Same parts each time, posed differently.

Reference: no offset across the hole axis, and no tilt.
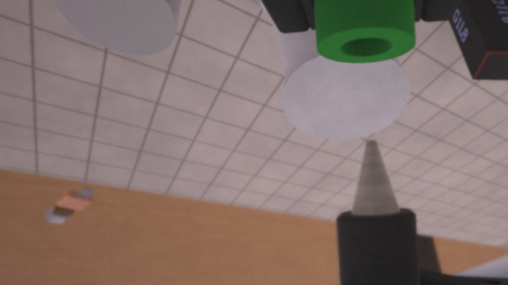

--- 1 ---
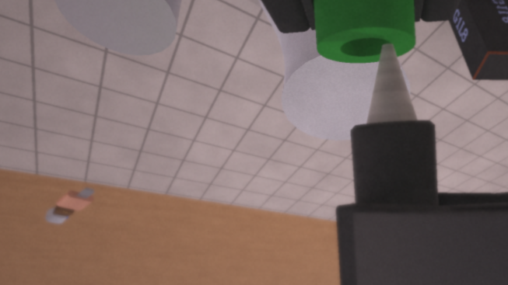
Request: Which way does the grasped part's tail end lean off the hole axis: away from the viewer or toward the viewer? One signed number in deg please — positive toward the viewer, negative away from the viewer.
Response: -5

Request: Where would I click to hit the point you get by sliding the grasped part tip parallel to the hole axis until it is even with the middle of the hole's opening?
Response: (387, 38)

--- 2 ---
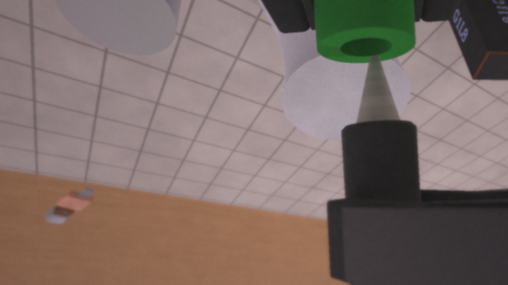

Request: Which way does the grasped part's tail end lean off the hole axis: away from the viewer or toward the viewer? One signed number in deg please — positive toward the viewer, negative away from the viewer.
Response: 0

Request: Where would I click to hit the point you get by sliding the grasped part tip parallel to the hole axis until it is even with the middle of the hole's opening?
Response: (374, 54)

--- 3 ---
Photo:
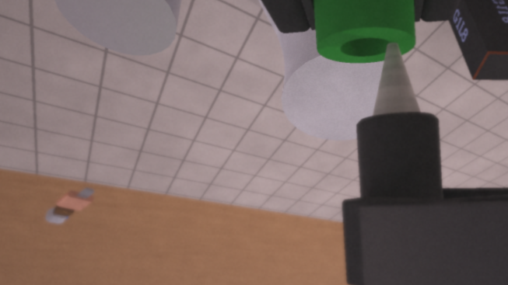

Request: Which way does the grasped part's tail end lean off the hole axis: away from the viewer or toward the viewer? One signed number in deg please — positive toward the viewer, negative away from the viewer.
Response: 0

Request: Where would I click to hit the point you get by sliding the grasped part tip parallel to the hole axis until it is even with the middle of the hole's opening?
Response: (392, 43)

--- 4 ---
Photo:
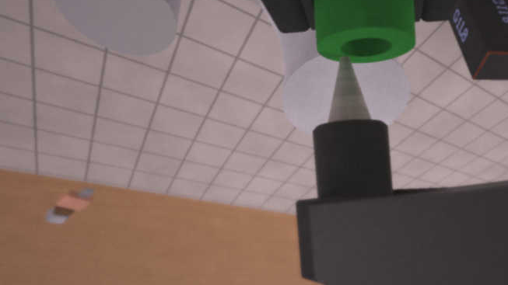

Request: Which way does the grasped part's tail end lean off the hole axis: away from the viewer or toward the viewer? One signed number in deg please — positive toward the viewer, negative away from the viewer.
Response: 1

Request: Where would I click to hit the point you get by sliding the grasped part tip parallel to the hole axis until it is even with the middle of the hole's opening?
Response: (344, 57)

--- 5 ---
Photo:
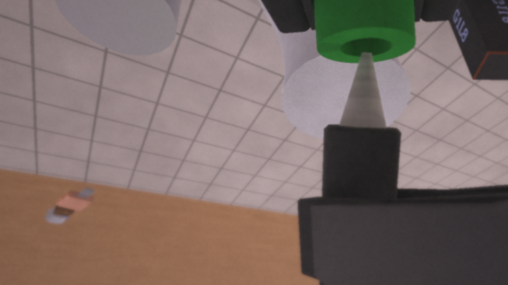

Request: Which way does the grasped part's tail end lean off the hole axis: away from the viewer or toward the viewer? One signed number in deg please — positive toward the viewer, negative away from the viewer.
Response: -9

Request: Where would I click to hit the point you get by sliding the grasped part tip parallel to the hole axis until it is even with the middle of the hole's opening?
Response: (366, 48)
